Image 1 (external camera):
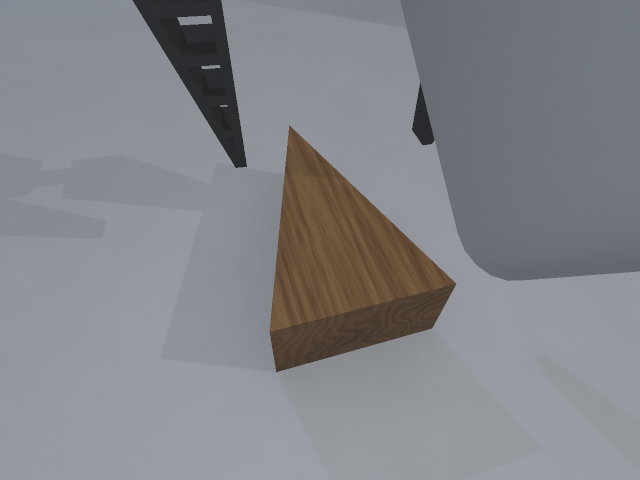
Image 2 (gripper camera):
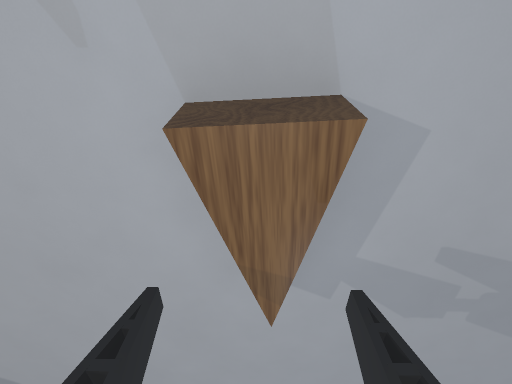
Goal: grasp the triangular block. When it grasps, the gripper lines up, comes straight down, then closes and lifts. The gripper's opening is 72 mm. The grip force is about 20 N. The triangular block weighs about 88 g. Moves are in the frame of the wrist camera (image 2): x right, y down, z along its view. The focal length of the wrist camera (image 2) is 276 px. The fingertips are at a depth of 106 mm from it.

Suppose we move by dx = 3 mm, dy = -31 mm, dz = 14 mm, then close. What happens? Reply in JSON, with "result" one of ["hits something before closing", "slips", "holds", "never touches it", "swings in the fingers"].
{"result": "holds"}
